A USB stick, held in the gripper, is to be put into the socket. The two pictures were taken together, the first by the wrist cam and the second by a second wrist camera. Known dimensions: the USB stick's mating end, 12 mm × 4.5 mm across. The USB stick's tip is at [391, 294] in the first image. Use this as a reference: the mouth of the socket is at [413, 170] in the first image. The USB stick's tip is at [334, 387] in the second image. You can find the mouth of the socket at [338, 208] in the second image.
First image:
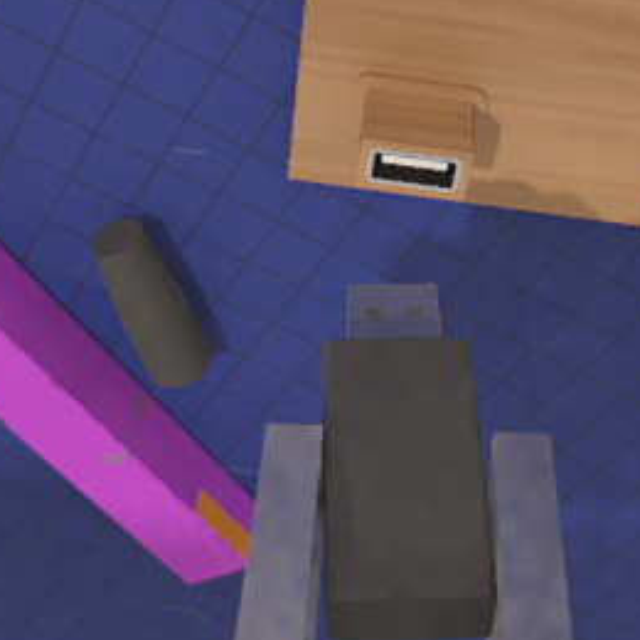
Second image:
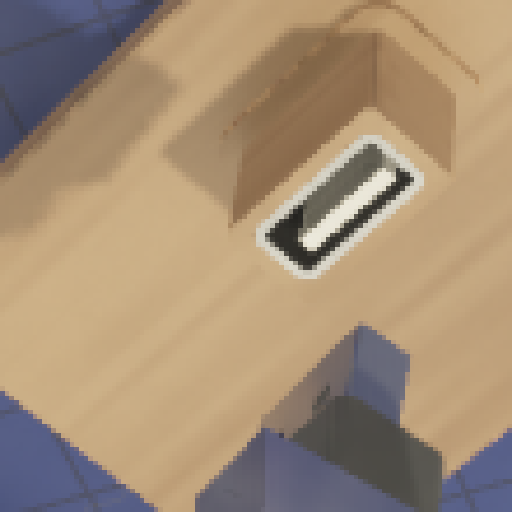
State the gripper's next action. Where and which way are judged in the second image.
Swing the USB stick's tail end 3 degrees to the right and 4 degrees toward the viewer, pivoting on its tip. Roll it 6 degrees clockwise, as seen from its tail end. Move the USB stick 1.3 mm to the left and 2.0 mm away from the viewer. Then guide it straight in.
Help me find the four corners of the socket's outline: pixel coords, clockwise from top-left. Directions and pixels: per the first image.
[374, 151], [457, 163], [451, 188], [370, 177]
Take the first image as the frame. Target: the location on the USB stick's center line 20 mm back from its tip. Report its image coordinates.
[398, 408]
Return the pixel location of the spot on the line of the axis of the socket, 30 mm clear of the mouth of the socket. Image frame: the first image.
[407, 311]
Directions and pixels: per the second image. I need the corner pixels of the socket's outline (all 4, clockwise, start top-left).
[261, 236], [370, 139], [416, 179], [307, 273]
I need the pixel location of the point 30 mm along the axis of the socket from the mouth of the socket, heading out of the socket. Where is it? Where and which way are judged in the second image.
[310, 434]
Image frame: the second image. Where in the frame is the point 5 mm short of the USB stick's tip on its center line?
[325, 432]
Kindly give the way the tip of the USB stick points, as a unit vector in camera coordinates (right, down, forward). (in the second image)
[0.16, -0.63, 0.76]
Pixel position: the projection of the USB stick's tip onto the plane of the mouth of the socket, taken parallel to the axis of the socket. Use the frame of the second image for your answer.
[356, 188]
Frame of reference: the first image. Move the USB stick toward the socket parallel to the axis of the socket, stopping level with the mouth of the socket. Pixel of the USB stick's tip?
[398, 169]
